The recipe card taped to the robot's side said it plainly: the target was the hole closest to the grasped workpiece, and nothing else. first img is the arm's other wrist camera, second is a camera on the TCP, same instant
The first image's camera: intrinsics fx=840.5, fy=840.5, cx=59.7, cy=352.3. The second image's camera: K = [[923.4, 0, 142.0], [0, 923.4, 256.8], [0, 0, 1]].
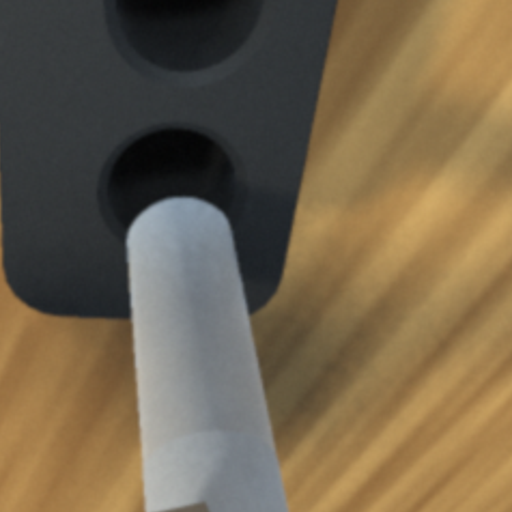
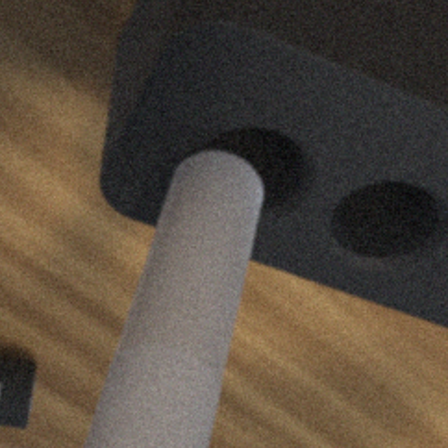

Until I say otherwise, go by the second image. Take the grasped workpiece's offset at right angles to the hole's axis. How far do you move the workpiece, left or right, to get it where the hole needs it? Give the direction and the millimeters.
3.9 mm right
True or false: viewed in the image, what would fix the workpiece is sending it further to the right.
True
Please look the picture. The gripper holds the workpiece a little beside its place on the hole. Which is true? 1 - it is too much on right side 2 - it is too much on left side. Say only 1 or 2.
2
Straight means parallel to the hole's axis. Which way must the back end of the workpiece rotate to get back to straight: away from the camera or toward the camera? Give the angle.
Away from the camera, 1.6°
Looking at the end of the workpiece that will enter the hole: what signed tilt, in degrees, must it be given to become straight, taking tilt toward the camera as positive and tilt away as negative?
1.6°
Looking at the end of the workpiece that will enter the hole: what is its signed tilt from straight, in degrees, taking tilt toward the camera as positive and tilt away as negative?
-1.6°
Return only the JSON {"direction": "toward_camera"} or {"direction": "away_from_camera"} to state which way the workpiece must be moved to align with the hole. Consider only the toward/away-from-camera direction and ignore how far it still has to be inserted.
{"direction": "away_from_camera"}
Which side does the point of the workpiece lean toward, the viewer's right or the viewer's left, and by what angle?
The viewer's right, 9.9°
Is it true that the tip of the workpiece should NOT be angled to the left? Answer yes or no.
no
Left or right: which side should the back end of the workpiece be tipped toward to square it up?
Right
